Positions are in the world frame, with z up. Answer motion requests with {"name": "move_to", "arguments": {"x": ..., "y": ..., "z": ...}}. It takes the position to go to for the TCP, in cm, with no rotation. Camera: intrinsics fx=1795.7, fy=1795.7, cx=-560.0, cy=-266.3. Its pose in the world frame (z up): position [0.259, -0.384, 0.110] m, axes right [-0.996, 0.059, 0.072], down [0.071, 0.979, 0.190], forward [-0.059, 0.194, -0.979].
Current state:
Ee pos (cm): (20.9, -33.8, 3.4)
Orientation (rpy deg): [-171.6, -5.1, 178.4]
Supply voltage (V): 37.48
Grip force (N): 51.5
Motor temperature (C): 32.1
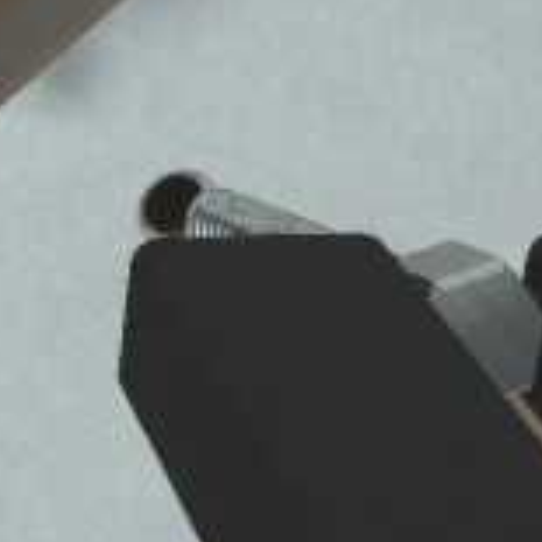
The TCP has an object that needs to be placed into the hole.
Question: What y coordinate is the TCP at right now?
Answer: -33.8 cm
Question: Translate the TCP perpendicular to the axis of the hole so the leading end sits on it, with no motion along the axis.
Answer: {"name": "move_to", "arguments": {"x": 20.6, "y": -33.3, "z": 3.4}}
